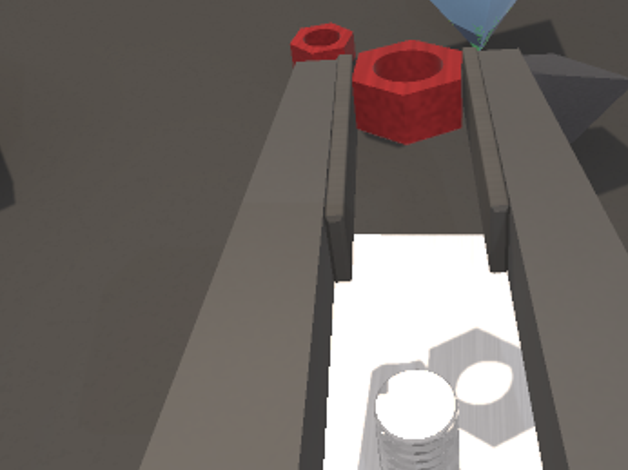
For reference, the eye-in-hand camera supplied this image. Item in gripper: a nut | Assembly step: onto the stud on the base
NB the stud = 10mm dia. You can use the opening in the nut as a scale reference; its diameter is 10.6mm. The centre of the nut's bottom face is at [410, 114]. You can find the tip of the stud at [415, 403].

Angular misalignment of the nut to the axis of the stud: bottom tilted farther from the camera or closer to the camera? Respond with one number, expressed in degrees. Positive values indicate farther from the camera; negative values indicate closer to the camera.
-4
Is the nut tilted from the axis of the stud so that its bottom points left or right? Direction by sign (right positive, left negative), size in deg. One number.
0
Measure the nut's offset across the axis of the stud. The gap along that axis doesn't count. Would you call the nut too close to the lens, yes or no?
No
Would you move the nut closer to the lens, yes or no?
Yes
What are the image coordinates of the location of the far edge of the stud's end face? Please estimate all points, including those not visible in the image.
[413, 368]
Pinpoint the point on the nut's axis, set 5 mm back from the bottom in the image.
[409, 86]
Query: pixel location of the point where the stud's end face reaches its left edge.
[373, 405]
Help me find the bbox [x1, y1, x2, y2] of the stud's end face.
[373, 368, 457, 440]
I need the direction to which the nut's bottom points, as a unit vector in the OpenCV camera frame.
[0.05, 0.87, 0.49]
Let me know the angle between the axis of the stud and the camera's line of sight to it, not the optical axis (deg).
36°
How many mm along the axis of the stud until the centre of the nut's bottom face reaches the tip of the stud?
10 mm
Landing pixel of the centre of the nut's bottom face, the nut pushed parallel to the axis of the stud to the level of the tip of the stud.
[414, 165]
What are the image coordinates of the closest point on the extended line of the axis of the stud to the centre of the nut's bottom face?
[411, 344]
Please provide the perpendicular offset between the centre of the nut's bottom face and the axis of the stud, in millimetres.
44 mm
